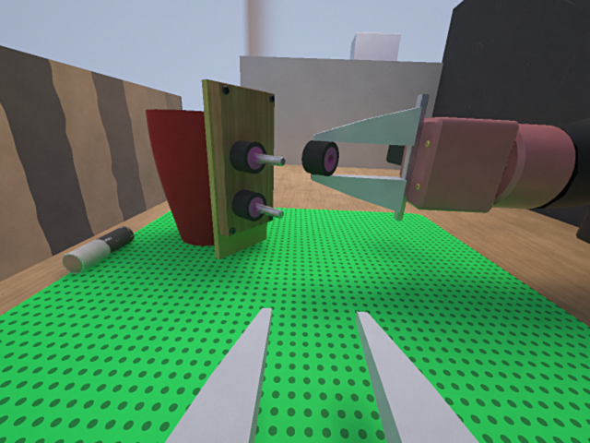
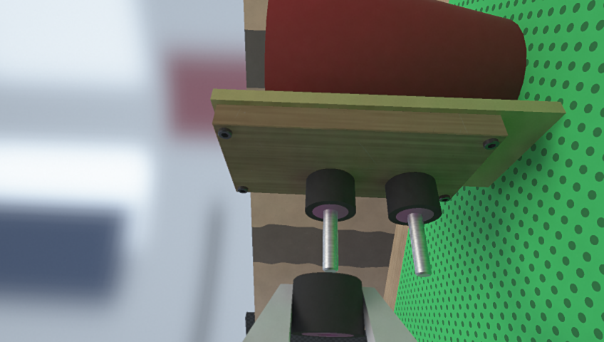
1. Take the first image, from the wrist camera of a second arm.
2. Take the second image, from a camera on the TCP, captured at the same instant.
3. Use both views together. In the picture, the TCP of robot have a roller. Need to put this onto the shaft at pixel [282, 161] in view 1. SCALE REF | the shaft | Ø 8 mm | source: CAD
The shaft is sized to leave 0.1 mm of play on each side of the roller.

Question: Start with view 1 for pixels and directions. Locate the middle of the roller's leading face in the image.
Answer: (310, 156)
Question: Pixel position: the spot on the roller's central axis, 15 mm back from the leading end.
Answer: (324, 158)
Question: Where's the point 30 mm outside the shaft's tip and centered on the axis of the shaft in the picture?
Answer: (312, 165)
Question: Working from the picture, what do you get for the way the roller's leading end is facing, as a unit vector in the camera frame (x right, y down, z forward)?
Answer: [-0.78, -0.25, 0.57]
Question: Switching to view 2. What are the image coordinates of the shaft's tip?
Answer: (330, 271)
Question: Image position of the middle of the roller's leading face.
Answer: (327, 280)
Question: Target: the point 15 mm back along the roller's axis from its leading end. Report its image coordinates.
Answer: (327, 318)
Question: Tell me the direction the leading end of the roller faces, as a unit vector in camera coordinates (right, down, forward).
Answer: [0.03, -0.86, 0.52]
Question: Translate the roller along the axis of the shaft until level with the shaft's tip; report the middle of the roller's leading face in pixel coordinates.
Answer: (327, 255)
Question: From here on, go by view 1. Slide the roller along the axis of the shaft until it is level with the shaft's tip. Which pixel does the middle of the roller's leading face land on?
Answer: (301, 155)
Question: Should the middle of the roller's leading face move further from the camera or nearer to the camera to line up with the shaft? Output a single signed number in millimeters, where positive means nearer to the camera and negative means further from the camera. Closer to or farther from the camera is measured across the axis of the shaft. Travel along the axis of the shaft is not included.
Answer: 25.4
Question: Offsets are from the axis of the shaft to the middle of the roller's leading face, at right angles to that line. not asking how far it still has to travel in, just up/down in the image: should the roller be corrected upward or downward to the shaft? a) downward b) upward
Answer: a
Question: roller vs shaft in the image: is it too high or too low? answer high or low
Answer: high
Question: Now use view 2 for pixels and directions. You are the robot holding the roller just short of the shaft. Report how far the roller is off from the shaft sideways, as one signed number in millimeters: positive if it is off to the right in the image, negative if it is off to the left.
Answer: -1.6 mm
